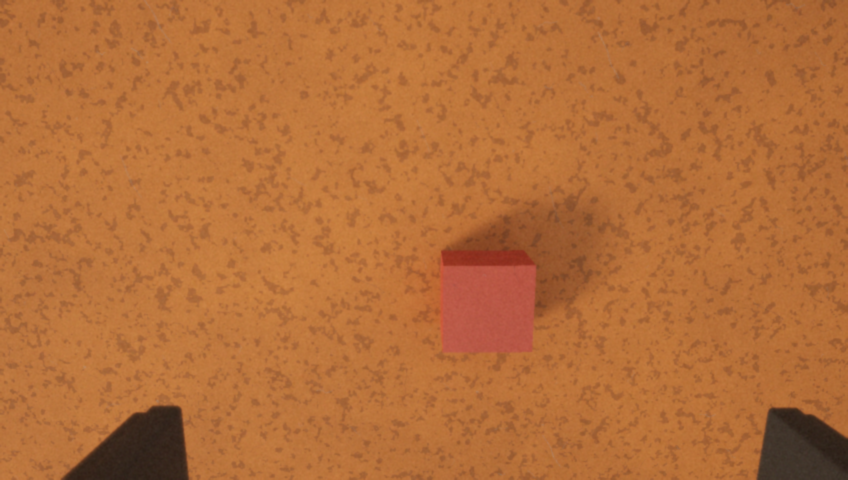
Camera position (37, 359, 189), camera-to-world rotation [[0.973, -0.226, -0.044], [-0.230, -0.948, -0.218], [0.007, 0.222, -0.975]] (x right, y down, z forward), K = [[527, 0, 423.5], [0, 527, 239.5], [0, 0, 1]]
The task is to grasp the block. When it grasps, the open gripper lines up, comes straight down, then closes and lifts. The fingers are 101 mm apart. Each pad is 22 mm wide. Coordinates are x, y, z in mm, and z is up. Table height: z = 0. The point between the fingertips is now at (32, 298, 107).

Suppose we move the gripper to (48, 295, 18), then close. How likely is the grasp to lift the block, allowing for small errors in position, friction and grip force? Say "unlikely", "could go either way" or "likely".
likely

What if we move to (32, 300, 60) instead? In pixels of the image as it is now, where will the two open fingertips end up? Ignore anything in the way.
(264, 348) and (644, 349)

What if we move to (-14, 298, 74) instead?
(65, 420) and (483, 422)
